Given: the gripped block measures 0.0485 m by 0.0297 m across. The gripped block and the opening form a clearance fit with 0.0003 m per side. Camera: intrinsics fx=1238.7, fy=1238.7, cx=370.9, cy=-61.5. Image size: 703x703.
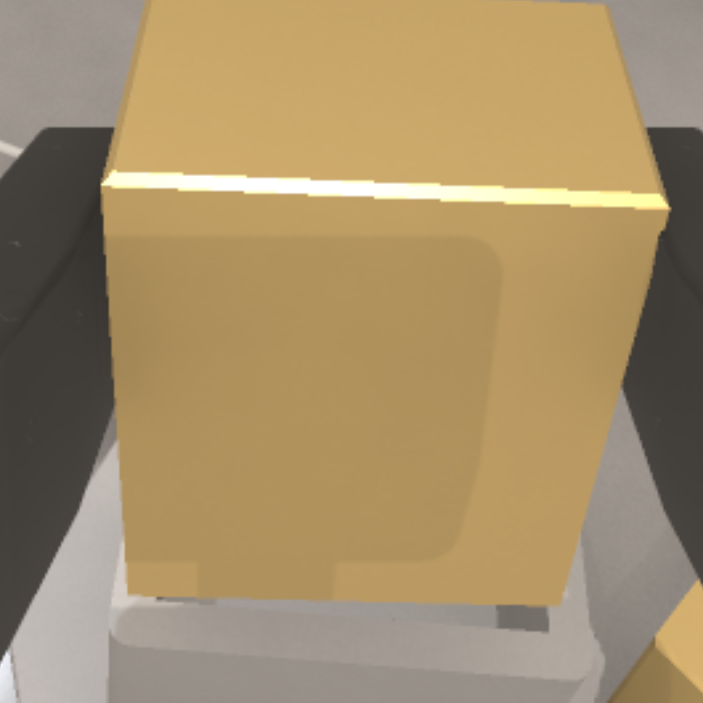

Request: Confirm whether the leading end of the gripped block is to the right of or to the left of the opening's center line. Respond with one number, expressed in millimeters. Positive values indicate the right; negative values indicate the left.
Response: -1.9

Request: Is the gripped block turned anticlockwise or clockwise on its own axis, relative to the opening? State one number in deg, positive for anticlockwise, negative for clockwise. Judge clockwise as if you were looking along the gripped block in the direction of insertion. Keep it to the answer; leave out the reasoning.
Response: 1.3

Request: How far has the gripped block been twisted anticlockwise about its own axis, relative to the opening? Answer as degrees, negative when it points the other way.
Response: 1.3

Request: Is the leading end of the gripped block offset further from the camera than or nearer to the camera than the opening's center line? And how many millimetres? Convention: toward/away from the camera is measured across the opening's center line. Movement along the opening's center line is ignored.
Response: Nearer, 5.9 mm

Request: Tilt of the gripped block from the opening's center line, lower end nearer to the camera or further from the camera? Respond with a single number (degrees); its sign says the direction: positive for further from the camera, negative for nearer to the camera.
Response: -6.6

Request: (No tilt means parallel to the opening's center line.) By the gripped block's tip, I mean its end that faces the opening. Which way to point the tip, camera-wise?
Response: Away from the camera.

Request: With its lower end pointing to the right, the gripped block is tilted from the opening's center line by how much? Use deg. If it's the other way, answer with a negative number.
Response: 5.7

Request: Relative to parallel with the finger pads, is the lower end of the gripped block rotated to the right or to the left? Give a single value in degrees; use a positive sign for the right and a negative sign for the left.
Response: -4.0
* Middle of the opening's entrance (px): [358, 495]
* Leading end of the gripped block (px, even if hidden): [345, 484]
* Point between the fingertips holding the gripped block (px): [371, 231]
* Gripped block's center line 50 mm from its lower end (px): [374, 185]
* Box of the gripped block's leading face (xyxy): [136, 382, 550, 602]
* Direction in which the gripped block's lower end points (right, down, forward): [-0.07, 0.84, 0.54]
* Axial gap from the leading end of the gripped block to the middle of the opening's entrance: 13.5 mm
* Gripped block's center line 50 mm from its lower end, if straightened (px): [410, 240]
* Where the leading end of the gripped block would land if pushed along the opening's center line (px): [332, 533]
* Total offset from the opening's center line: 6.2 mm
